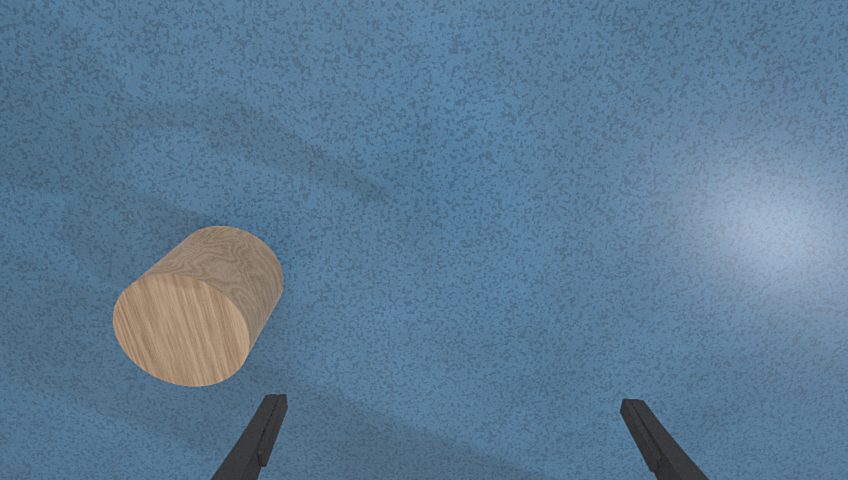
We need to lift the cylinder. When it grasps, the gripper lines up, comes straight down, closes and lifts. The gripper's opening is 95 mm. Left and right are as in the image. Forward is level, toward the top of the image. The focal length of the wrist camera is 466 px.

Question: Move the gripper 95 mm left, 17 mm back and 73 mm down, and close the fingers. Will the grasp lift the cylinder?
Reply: Yes.

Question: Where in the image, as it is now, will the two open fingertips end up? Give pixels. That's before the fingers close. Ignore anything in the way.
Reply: (121, 311) and (336, 315)
